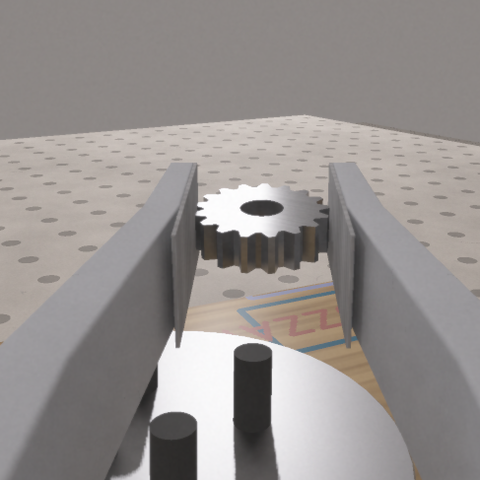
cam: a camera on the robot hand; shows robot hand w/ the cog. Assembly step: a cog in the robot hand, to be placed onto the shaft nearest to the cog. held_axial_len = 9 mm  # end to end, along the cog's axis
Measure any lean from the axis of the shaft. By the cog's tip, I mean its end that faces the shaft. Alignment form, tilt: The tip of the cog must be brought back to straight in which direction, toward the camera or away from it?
The tip must be brought back 7° toward the camera.
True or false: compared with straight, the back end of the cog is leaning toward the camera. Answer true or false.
true
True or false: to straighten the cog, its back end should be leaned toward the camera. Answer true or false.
false
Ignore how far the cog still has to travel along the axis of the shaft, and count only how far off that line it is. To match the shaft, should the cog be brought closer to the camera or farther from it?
Farther
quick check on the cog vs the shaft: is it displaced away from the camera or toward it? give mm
toward the camera, 4.5 mm
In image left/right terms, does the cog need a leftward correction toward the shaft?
Yes
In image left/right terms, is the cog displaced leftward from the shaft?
No
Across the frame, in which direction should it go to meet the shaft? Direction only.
left
